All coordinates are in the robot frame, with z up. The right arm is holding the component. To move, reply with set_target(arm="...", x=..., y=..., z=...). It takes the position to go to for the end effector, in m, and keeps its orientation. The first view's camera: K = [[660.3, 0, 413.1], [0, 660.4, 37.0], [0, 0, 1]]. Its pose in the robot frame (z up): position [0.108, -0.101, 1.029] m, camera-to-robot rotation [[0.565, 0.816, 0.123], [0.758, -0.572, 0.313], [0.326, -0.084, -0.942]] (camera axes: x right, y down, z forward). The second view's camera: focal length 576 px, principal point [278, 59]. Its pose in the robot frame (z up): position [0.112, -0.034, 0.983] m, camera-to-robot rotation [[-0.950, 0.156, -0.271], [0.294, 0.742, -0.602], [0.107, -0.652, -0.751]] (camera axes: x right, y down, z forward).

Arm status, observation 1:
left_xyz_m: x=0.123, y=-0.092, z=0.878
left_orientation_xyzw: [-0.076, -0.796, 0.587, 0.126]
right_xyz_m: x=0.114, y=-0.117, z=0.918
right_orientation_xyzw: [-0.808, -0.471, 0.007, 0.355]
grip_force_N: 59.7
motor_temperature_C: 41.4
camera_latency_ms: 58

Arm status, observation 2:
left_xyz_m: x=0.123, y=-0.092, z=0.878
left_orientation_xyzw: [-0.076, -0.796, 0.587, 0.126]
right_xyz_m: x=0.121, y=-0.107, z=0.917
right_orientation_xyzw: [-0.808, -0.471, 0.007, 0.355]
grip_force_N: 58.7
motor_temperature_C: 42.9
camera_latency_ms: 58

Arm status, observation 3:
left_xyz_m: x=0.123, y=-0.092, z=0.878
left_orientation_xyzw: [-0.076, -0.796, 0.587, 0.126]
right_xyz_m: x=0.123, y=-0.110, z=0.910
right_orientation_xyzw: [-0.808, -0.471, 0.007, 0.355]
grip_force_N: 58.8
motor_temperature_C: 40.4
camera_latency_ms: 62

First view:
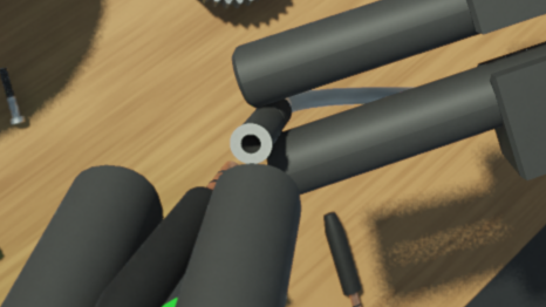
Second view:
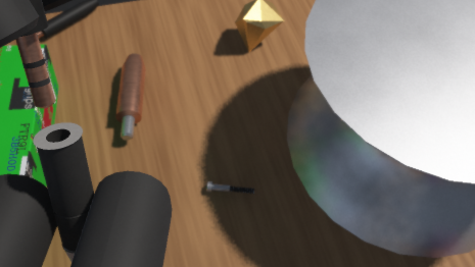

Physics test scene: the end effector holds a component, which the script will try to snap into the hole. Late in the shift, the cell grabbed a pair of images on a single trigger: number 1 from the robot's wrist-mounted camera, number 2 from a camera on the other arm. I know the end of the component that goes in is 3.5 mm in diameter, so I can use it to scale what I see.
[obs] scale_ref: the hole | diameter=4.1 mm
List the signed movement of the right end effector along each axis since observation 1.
x=0.009, y=0.007, z=-0.008
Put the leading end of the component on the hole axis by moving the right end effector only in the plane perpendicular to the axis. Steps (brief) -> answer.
Now at x=0.123, y=-0.110, z=0.910
Move by x=-0.001, y=0.004, z=0.002
x: 0.123 - 0.001 = 0.122
y: -0.110 + 0.004 = -0.106
z: 0.910 + 0.002 = 0.912
So: set_target(arm="right", x=0.122, y=-0.106, z=0.912)
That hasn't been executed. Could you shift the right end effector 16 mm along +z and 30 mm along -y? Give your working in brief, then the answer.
Now at x=0.123, y=-0.110, z=0.910
Move by x=0.000, y=-0.030, z=0.016
x: 0.123 + 0.000 = 0.123
y: -0.110 - 0.030 = -0.140
z: 0.910 + 0.016 = 0.926
So: set_target(arm="right", x=0.123, y=-0.140, z=0.926)
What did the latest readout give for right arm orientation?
[-0.808, -0.471, 0.007, 0.355]
